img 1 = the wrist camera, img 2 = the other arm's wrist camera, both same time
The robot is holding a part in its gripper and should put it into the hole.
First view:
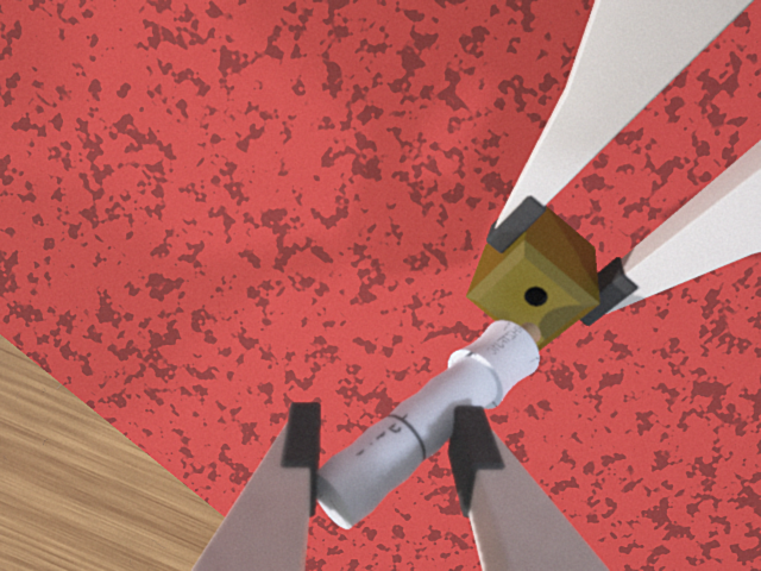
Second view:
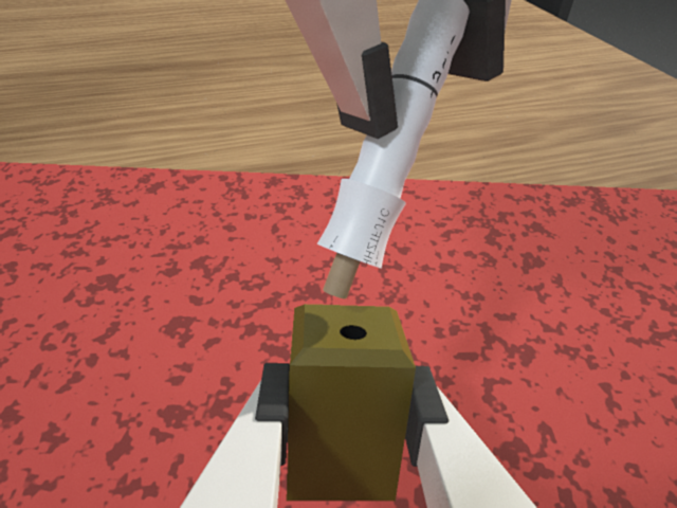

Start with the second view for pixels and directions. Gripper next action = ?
Swing the part's tail end 17° left and 21° towards the camera, pivoting on its tip. Move the part 4.2 mm right and 4.6 mm towards the camera. Then push it straight in.

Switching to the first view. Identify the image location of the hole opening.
(535, 296)

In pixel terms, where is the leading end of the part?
(531, 331)

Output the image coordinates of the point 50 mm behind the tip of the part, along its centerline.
(373, 465)

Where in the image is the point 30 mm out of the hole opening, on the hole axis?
(525, 373)

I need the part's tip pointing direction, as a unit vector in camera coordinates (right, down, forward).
[0.70, -0.40, 0.59]

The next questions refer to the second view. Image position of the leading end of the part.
(334, 294)

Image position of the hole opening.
(353, 332)

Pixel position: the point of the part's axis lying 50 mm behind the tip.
(426, 53)

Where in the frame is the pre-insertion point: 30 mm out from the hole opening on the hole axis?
(366, 177)

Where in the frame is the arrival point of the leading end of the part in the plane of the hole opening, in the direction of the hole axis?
(332, 318)

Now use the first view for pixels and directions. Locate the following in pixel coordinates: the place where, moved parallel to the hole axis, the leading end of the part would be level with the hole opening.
(532, 319)

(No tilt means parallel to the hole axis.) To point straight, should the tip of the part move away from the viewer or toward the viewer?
away

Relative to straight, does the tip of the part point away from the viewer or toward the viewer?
toward
